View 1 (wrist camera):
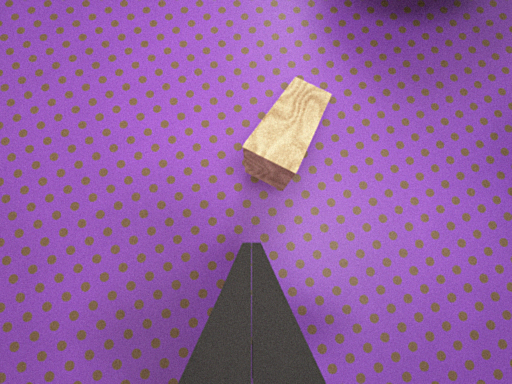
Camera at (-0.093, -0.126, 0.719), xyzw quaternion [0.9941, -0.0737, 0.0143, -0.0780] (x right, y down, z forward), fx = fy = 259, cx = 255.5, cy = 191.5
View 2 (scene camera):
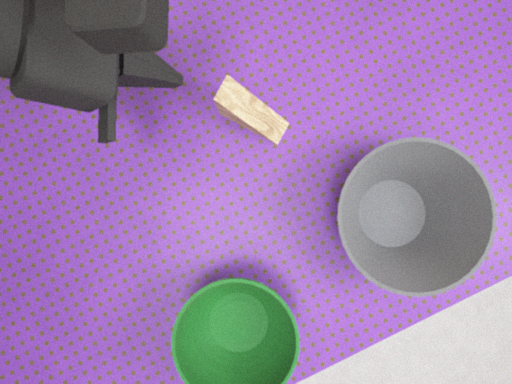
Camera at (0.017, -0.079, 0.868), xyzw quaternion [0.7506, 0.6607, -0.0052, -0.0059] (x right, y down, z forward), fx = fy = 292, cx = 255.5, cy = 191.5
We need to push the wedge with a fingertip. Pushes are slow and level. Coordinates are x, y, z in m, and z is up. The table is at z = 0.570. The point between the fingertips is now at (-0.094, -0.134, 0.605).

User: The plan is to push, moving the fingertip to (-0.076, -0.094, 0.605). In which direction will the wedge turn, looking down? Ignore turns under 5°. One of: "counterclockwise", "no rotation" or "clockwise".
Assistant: no rotation

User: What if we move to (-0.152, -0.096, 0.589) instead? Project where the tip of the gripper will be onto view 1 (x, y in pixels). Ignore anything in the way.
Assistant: (125, 191)
